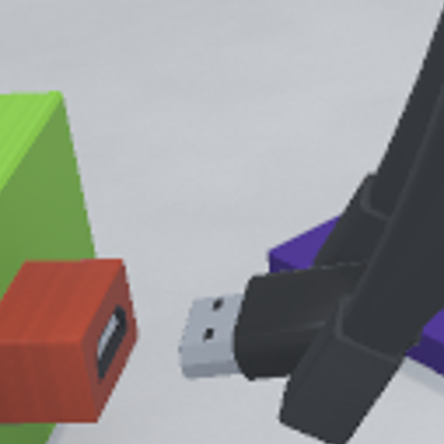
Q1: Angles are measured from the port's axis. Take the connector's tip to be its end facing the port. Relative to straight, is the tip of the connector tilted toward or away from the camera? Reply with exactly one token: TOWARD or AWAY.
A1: AWAY

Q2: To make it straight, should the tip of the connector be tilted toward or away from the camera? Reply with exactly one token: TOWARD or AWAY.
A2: TOWARD

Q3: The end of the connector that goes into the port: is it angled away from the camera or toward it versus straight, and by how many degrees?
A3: Away from the camera, 6°

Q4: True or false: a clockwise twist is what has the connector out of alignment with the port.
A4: False

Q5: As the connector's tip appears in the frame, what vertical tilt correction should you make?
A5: Tip tilted up

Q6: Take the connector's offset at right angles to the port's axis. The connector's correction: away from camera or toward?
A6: Away from the camera.

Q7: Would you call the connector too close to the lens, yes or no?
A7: Yes

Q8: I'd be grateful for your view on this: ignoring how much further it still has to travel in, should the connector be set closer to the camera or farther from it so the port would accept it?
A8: farther
